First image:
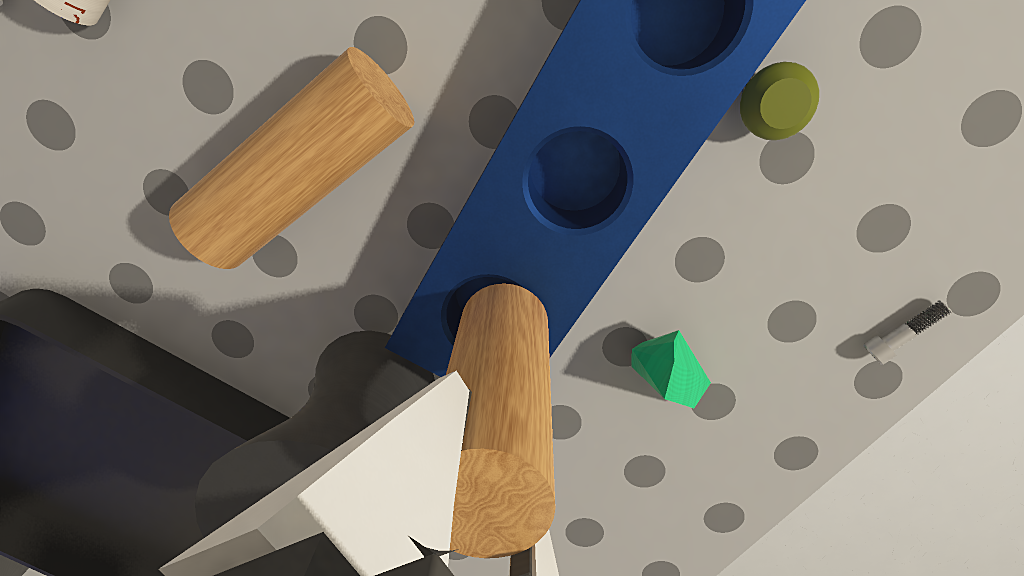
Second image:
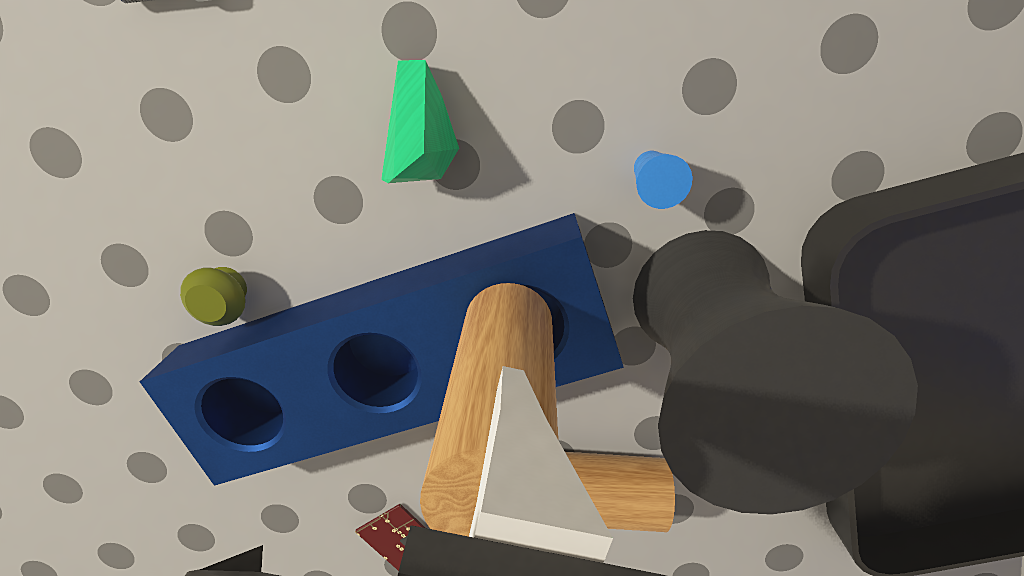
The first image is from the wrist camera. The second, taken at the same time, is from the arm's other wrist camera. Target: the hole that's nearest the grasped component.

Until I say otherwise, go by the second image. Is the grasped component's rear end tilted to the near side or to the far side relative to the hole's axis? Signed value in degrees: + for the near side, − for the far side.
1
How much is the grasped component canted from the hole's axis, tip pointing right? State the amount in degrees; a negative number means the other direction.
1
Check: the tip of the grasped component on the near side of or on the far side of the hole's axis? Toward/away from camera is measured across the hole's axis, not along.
near side
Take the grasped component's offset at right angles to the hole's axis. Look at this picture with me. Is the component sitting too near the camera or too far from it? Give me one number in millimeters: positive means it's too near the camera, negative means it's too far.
+3.3 mm
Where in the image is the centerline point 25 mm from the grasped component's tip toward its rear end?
[504, 362]
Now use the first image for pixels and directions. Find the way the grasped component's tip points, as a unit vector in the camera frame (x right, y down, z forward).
[0.04, -0.39, 0.92]
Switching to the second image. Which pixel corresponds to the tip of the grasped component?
[508, 323]
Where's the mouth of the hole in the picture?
[520, 329]
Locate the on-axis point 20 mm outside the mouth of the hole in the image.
[520, 360]
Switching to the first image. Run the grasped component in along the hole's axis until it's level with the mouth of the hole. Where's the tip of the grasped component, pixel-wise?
[505, 320]
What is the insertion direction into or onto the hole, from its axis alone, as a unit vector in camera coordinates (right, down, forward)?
[0.07, -0.40, 0.91]
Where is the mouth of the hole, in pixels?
[489, 319]
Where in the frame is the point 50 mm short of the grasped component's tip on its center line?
[494, 414]
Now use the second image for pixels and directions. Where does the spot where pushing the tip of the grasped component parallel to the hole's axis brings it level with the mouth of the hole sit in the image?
[508, 320]
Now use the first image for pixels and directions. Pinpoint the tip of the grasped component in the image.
[504, 323]
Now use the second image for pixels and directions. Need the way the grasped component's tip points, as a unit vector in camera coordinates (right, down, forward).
[0.04, -0.39, 0.92]
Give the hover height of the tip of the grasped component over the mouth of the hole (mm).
2.0 mm
